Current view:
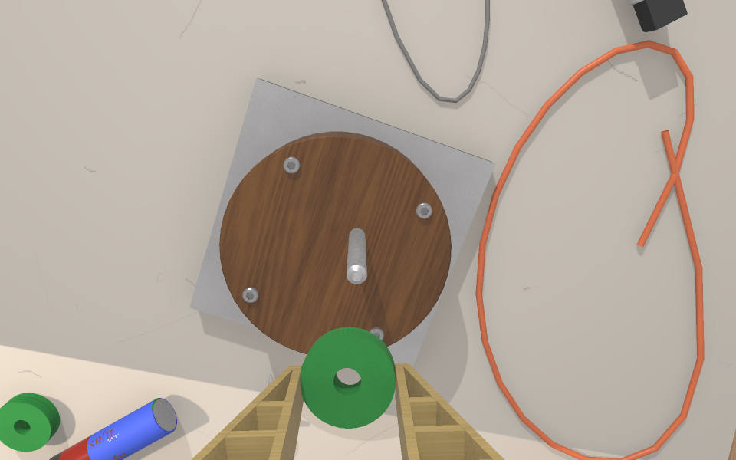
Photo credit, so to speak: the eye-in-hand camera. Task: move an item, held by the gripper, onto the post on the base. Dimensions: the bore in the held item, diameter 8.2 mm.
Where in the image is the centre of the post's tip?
[356, 276]
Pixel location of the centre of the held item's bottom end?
[349, 371]
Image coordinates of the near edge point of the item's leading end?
[351, 326]
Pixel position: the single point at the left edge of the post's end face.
[351, 276]
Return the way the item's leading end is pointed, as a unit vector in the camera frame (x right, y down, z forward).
[0.04, -0.07, 1.00]
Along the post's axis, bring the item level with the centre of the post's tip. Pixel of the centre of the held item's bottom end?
[350, 353]
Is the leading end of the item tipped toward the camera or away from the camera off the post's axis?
Away
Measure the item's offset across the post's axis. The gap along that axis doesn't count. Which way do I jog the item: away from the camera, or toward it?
toward
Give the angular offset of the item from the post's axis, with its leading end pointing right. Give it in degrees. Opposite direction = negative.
3.7
